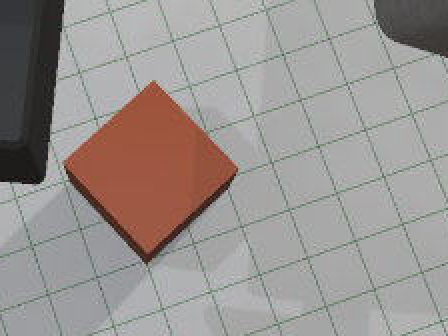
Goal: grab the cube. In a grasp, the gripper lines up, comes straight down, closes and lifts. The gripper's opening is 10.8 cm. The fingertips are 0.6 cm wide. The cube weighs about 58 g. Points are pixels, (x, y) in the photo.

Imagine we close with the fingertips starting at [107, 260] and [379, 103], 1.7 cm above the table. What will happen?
It slips out as the fingers close.
